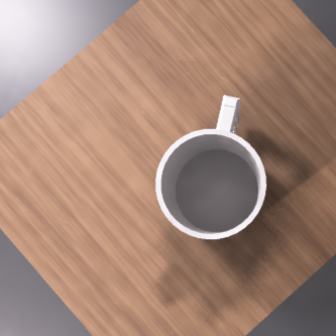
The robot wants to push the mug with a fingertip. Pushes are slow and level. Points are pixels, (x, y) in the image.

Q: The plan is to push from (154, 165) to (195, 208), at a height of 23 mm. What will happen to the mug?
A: It slides, and turns counterclockwise by about 40° (seen from above).
